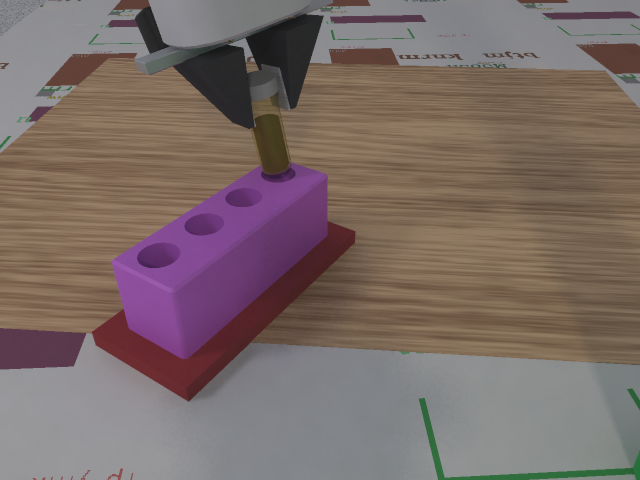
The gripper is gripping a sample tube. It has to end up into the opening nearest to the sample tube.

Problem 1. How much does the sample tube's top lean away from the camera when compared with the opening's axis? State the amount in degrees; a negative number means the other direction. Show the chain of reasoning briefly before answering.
If it were straight, the sample tube would be seen about 62° from end-on
It's seen about 61° from end-on
Its top leans 62 - 61 = 1° towards the camera, so its bottom points away from the camera
=> -1
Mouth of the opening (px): [278, 173]
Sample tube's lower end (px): [276, 167]
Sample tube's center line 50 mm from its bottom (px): [257, 85]
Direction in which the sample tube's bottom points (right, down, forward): [0.16, 0.79, 0.59]
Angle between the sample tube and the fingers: 5°
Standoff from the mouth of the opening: 4.0 mm
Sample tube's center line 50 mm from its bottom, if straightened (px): [272, 83]
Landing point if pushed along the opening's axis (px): [276, 173]
